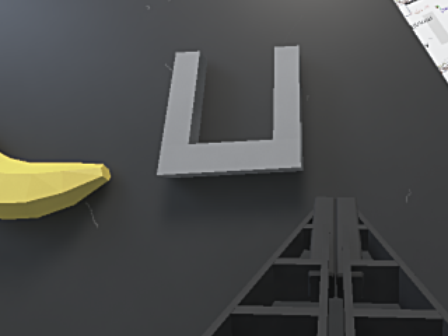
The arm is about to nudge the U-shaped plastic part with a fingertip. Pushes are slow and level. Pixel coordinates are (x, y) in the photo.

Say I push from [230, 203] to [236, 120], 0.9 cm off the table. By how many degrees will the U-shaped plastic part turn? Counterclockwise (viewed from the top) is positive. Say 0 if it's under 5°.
0
